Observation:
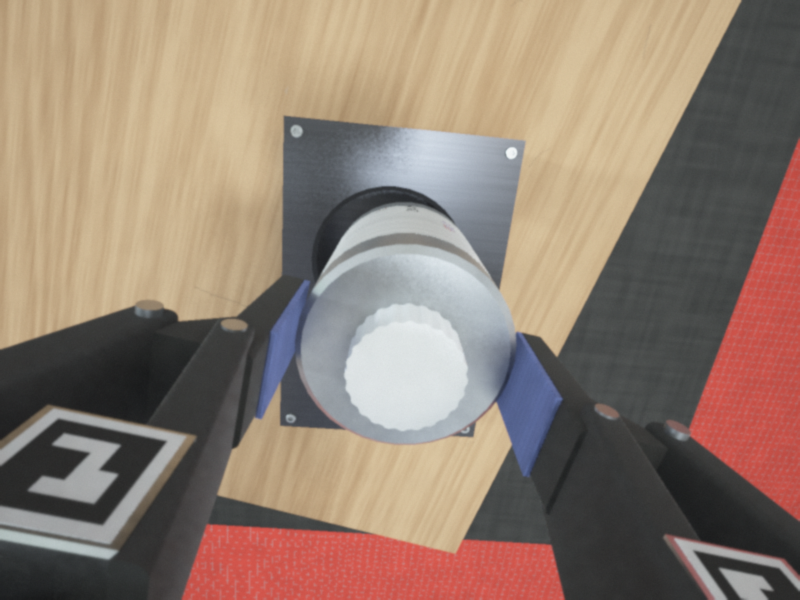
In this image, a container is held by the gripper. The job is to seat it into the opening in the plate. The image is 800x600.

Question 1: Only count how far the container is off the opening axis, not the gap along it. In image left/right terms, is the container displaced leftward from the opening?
No

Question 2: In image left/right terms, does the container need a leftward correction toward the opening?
Yes

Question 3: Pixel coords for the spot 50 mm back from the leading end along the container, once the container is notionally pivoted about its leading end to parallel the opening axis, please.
[409, 312]

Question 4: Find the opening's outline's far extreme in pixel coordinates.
[396, 330]

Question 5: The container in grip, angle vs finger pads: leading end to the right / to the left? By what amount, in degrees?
0°

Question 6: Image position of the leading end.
[403, 270]

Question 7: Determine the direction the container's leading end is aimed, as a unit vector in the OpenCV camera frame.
[0.00, -0.33, 0.94]

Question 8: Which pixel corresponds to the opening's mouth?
[388, 264]

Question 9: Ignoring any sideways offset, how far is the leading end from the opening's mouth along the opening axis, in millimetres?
9.3 mm

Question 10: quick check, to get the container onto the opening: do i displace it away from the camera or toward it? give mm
toward the camera, 1.0 mm

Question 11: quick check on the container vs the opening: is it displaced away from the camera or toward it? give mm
away from the camera, 1.0 mm

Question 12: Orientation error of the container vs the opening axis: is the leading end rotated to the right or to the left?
Right

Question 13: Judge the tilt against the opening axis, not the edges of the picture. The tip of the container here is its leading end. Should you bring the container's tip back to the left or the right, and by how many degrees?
The left, 2°

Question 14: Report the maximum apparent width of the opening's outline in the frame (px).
144 px

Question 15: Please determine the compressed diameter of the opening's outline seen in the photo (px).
139 px

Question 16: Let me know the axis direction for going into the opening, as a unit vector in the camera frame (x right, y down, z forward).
[-0.04, -0.33, 0.94]

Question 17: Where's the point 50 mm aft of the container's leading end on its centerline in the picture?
[404, 312]

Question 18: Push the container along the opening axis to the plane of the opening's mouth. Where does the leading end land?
[402, 265]

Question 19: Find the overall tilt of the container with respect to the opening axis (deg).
2°
